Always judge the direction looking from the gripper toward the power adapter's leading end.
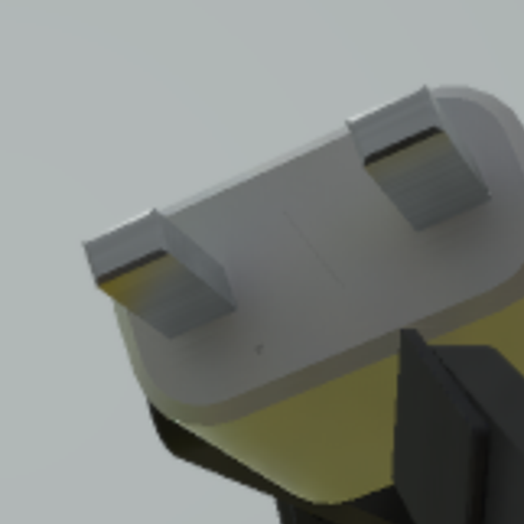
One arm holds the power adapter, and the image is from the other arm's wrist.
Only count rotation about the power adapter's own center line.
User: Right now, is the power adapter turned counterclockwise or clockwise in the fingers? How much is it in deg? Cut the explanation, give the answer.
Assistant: 7 degrees clockwise
